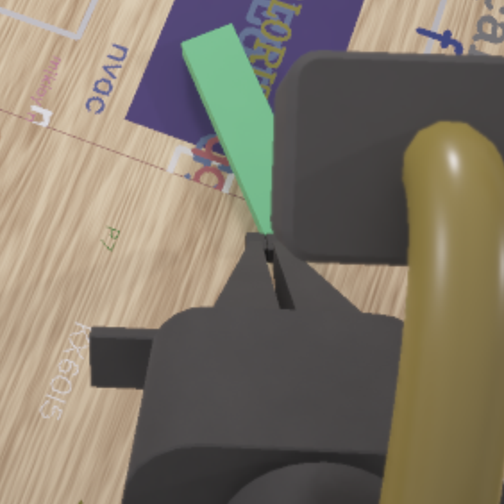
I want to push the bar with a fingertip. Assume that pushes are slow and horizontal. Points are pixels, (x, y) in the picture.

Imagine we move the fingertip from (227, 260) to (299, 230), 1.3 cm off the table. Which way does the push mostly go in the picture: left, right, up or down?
right

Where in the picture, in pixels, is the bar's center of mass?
(249, 137)

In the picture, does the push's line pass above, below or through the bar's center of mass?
Below it

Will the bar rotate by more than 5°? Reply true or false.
true
